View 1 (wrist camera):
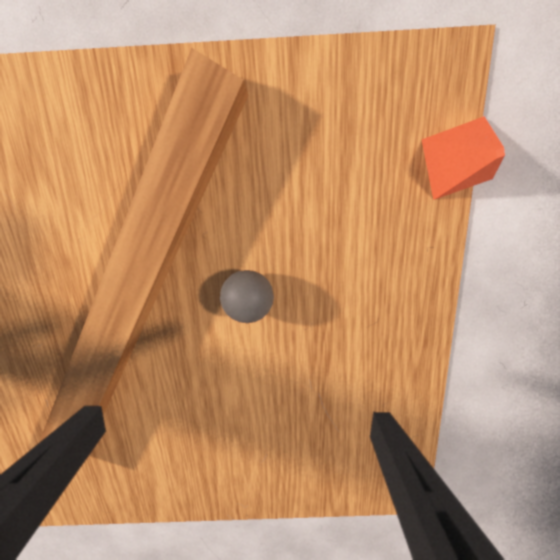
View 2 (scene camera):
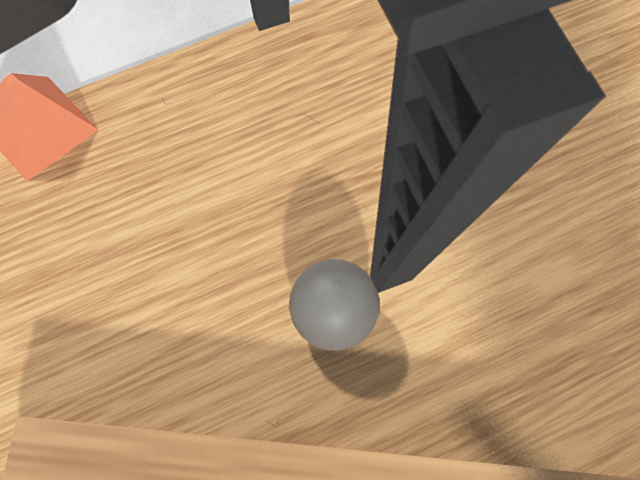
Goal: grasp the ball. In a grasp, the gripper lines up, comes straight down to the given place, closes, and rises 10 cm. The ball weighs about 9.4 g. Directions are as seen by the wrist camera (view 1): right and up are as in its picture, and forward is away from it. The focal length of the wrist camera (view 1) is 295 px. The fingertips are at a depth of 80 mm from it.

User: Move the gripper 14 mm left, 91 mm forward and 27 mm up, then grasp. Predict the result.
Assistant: It's held firmly, and lifts cleanly.
